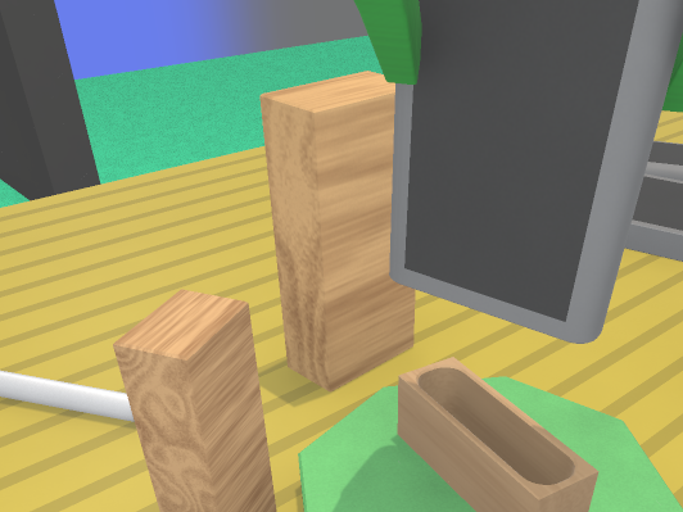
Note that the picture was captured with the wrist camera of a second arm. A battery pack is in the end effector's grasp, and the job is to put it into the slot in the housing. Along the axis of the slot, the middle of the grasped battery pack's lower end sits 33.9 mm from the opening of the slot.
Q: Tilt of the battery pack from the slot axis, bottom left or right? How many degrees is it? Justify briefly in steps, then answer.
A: Bottom at (491, 300)
50 mm back along its center line: (522, 83)
If it were straight, that would be at (515, 80)
The difference has a component of 7.6 px right
At about 4.89 px/mm, that's 7.6 / 4.89 = 1.6 mm
Its top leans asin(1.6 / 50) = 2° that way, so its bottom points left
=> 2° left

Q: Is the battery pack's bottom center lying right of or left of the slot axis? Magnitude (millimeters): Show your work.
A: Bottom at (491, 300), slot at (491, 418)
Gap along the axis ≈ 33.9 mm
Pushed straight in, it lands at (479, 409)
Its miss has a component of 12.4 px left
Scale that way ≈ 3.58 px/mm
Offset = 12.4 / 3.58 = 3.5 mm
=> 3.5 mm left

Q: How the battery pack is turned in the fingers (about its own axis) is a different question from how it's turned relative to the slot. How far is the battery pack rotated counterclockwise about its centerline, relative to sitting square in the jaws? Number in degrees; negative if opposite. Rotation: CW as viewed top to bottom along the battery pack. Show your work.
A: Across its bottom, its midline runs from (395, 268) to (598, 336)
Square in the fingers, that would run from (380, 286) to (605, 315)
So it's rolled about 22° clockwise
=> -22

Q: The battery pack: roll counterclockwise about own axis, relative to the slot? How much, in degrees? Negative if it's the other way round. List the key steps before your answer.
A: Across its bottom, its midline runs from (395, 268) to (598, 336)
Matched to the slot, that would run from (427, 253) to (567, 357)
So it's rolled about 26° counterclockwise
=> 26

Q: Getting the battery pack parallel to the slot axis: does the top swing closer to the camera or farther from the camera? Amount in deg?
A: 2° farther

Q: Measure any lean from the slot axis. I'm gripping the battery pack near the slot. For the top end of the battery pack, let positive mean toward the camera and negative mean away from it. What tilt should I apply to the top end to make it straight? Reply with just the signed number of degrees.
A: -2

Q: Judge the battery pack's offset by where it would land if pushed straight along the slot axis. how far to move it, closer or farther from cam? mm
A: closer, 3.8 mm

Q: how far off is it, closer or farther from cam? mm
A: farther, 3.8 mm
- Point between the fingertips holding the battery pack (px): (538, 72)
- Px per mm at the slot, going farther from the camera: 2.1
